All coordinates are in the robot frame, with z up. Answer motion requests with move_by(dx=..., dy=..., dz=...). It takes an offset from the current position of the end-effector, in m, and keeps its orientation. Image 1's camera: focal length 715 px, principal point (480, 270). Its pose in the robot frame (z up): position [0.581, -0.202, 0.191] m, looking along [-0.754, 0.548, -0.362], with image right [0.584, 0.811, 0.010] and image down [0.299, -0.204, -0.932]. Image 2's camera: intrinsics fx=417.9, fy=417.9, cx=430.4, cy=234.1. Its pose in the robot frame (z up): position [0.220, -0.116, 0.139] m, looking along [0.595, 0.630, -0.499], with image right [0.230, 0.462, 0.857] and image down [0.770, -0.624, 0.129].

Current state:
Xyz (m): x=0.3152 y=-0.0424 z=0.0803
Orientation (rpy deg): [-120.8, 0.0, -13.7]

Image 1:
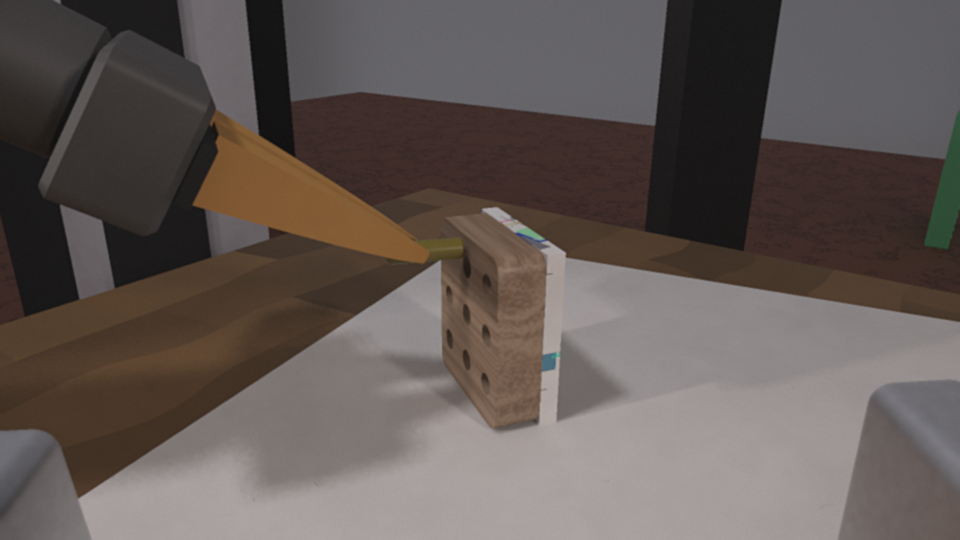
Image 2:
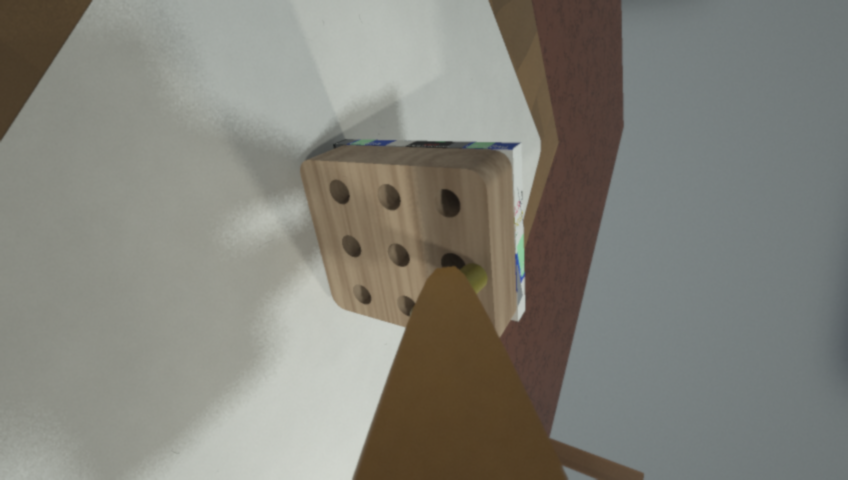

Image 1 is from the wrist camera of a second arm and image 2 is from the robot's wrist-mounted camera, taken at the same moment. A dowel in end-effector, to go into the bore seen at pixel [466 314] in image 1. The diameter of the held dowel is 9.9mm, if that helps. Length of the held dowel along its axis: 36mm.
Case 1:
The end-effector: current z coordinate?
0.0803
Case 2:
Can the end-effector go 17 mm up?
move_by(dx=0.0000, dy=0.0000, dz=0.0170)
